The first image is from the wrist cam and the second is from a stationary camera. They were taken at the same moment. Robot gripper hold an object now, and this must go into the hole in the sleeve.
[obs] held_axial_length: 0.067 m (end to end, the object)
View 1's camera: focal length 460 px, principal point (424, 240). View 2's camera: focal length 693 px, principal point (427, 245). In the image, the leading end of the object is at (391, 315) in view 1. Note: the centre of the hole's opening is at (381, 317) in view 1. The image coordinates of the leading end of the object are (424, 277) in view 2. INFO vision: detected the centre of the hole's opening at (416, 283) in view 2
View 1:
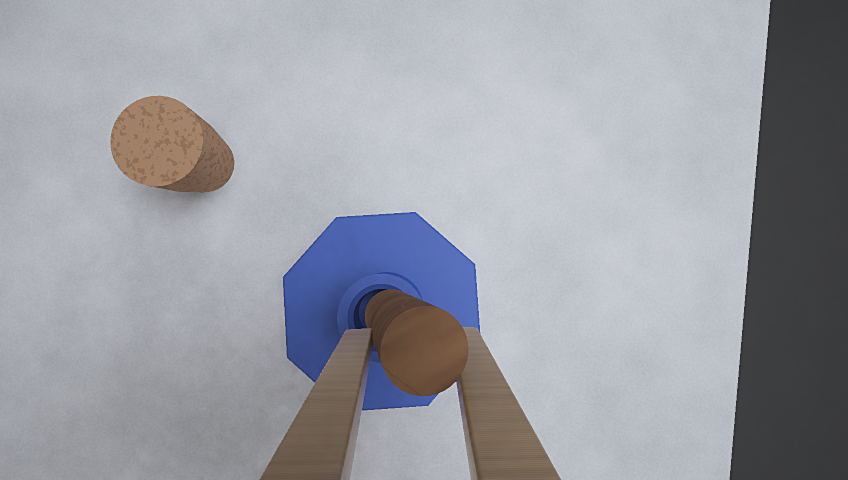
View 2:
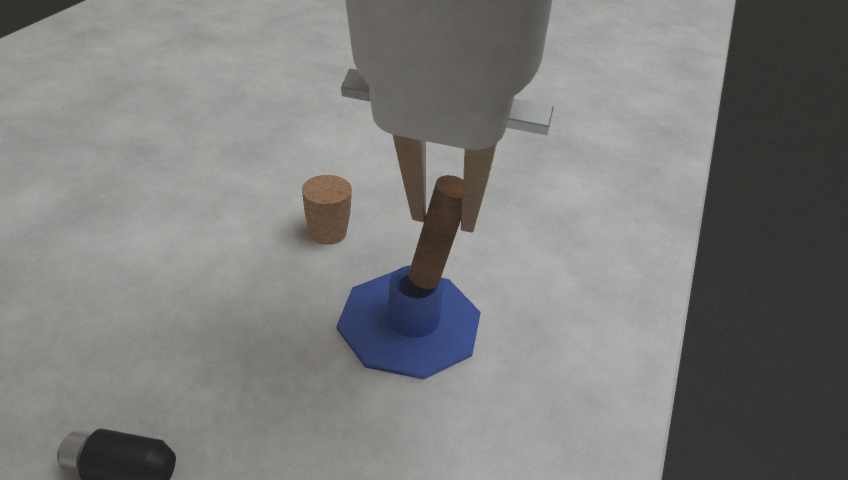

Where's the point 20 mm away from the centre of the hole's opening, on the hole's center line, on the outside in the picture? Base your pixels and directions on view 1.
(376, 325)
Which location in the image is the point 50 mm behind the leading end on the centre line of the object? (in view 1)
(412, 337)
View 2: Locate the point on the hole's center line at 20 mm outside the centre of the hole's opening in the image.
(418, 257)
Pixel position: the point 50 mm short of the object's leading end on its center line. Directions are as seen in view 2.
(445, 211)
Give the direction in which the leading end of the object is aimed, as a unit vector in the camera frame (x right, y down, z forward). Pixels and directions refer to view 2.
[-0.23, 0.72, 0.66]
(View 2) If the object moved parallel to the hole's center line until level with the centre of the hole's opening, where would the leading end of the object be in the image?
(423, 283)
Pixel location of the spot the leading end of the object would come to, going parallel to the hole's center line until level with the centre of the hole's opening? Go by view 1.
(392, 314)
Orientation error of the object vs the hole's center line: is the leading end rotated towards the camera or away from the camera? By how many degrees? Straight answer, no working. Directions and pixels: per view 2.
Away, 2°
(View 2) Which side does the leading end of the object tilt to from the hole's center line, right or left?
Left
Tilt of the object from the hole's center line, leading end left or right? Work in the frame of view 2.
Left
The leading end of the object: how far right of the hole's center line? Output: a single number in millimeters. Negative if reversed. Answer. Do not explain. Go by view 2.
+4.0
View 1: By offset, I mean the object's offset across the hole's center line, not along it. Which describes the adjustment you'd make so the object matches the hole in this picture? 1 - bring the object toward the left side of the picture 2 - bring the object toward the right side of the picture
1
